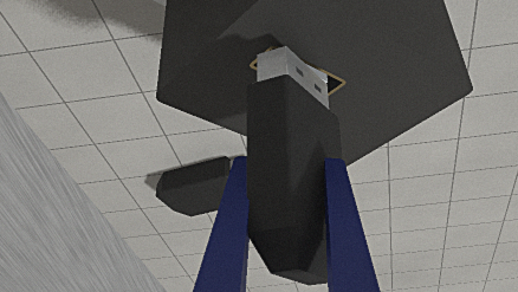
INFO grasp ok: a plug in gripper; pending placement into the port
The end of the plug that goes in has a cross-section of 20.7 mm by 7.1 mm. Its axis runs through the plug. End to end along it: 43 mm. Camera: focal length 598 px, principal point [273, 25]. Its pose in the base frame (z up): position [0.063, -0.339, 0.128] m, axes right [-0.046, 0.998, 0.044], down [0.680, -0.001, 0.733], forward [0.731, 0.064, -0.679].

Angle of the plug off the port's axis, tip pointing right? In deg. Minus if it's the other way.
2
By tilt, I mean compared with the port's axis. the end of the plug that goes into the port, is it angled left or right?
right
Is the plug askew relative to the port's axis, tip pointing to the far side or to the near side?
near side
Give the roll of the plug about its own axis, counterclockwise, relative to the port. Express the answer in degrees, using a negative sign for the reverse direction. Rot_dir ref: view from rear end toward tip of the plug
-22
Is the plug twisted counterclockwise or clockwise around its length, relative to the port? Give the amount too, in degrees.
22° clockwise
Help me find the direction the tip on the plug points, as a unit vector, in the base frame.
[-0.18, 0.01, -0.98]
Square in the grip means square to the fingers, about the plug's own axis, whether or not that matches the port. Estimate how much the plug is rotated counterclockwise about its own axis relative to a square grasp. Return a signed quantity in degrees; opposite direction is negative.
28
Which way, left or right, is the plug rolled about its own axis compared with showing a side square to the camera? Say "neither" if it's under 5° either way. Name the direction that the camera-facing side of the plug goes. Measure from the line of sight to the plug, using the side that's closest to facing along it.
left
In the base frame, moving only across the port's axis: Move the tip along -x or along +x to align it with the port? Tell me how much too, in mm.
4.5 mm +x
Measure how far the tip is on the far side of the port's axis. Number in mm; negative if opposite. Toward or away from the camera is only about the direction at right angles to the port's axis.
-4.7
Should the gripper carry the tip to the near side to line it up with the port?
no
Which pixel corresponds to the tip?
[293, 69]
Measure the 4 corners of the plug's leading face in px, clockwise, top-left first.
[256, 53], [286, 44], [327, 83], [300, 90]
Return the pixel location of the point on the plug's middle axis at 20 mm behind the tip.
[297, 155]
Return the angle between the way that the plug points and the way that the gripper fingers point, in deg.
25
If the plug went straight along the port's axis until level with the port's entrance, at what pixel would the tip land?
[292, 61]
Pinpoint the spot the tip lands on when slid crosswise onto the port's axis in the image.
[299, 81]
